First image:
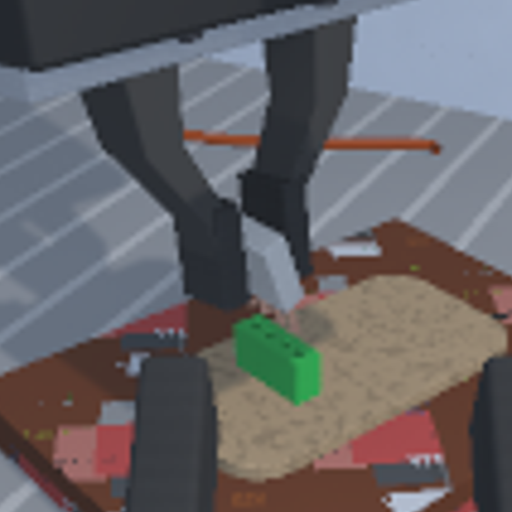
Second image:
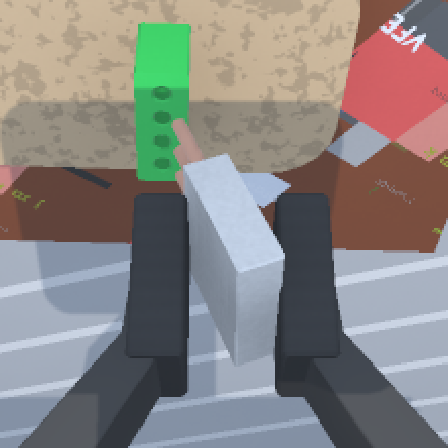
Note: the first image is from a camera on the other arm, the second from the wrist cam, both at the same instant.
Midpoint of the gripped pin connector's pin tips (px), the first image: (273, 316)
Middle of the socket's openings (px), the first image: (277, 339)
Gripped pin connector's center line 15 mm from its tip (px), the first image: (256, 271)
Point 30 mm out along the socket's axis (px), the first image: (278, 224)
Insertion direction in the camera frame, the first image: [-0.03, 0.82, 0.57]
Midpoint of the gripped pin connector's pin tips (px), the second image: (180, 162)
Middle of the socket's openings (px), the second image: (162, 131)
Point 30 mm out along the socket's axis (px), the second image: (152, 293)
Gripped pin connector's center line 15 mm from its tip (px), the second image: (218, 236)
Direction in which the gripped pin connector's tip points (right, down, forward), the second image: [-0.37, -0.70, 0.61]
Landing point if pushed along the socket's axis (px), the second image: (182, 121)
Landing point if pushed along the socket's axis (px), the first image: (273, 347)
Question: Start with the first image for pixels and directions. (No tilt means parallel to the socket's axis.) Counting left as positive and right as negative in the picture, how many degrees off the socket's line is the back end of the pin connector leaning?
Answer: 15°
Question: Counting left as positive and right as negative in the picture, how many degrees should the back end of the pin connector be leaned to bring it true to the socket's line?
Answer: -15°
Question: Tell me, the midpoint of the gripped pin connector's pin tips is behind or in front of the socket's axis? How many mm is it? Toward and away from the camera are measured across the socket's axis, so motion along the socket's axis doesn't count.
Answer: In front, 3.6 mm
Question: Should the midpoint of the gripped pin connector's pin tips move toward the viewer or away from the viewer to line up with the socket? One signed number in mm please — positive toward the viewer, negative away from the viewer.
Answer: -3.6
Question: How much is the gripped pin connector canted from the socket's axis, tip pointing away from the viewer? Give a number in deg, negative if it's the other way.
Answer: 16
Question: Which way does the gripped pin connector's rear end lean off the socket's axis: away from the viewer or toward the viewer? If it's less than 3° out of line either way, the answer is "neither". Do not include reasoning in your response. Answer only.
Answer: Toward
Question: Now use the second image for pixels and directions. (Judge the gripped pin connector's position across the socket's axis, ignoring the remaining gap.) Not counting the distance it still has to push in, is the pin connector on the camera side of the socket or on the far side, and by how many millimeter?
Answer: On the camera side, 2.2 mm.
